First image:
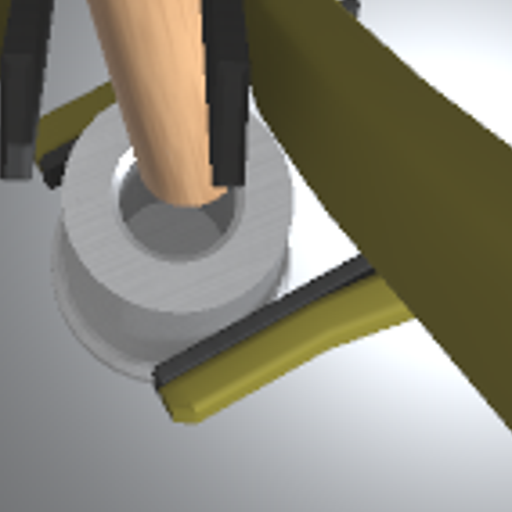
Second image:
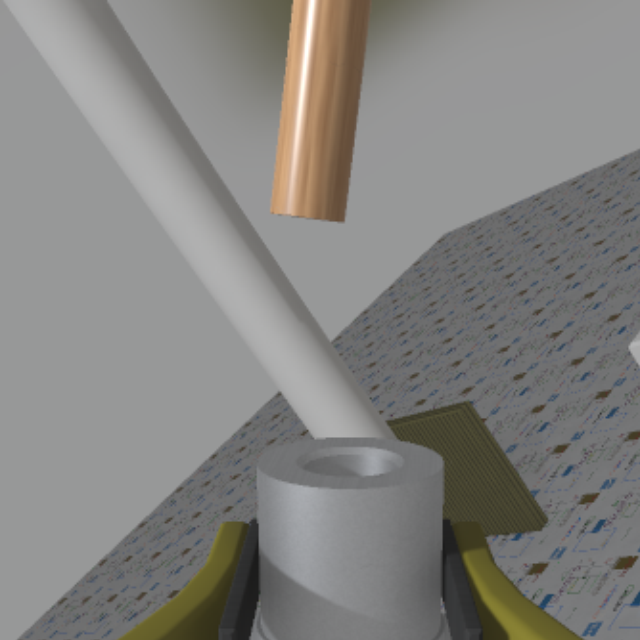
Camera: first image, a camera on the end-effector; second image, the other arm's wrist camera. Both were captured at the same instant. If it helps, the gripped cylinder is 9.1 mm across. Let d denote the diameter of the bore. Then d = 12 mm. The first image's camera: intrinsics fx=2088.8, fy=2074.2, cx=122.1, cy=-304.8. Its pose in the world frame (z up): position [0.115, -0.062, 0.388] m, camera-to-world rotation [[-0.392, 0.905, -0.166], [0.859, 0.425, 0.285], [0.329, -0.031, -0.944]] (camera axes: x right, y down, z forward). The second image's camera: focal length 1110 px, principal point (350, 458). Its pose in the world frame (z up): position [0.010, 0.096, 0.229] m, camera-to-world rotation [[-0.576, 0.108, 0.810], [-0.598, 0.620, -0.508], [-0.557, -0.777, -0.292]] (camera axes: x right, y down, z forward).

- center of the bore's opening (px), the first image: (177, 196)
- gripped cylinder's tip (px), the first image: (188, 157)
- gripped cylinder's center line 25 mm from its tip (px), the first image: (157, 33)
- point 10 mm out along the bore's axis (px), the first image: (181, 164)
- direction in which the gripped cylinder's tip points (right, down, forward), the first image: [0.12, 0.57, 0.81]
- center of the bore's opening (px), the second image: (350, 460)
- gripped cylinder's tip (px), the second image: (307, 218)
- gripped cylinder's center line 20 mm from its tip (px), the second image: (327, 46)
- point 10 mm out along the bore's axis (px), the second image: (349, 383)
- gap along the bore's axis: 30.0 mm
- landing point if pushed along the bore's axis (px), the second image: (310, 454)
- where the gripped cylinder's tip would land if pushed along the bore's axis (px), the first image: (177, 252)
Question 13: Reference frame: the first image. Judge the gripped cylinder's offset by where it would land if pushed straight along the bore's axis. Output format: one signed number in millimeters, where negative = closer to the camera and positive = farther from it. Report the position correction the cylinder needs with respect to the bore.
5.8
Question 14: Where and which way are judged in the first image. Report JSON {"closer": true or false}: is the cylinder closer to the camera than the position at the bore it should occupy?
{"closer": true}
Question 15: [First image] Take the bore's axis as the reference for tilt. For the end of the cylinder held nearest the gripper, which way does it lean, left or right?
left
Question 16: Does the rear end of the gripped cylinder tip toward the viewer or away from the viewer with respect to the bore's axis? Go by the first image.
away
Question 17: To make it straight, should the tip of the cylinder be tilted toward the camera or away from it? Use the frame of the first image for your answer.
The tip should be tilted 3° away from the camera.
